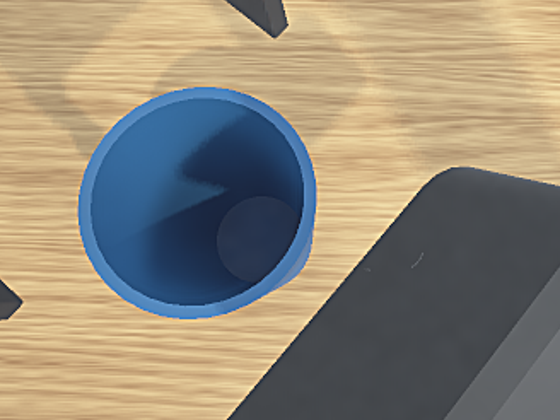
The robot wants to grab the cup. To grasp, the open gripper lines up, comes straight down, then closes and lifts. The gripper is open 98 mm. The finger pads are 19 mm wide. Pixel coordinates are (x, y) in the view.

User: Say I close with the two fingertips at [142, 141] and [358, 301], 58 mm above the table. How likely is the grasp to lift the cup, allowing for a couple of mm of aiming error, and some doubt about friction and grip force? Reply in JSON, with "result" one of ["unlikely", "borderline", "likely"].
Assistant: {"result": "likely"}
